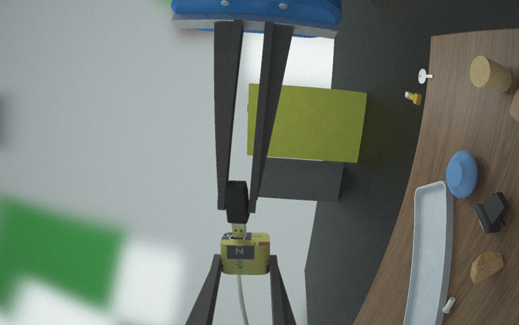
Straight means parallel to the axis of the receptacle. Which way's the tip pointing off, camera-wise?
Away from the camera.
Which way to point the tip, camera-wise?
Toward the camera.
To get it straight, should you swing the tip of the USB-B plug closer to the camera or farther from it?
closer
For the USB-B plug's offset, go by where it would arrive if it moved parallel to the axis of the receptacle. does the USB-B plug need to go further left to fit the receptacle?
yes
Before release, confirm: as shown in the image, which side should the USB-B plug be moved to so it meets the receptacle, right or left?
Left
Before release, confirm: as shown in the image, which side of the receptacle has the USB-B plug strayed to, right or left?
Right
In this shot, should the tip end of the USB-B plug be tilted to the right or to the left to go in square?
It should be tilted to the left.
